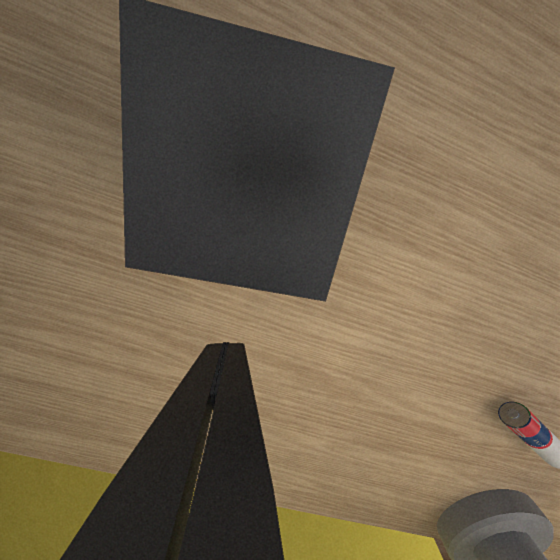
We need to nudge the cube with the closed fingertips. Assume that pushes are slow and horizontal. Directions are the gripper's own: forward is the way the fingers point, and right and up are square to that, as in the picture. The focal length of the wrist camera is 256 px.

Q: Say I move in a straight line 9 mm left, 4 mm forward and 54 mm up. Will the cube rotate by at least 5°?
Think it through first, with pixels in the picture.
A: The push goes from [227, 349] to [189, 228].
In the picture, it goes mostly up.
The center of mass is at [252, 178].
The push's line passes left of the center of mass.
Pushing up, left of the center of mass, turns it clockwise.
Answer: Yes
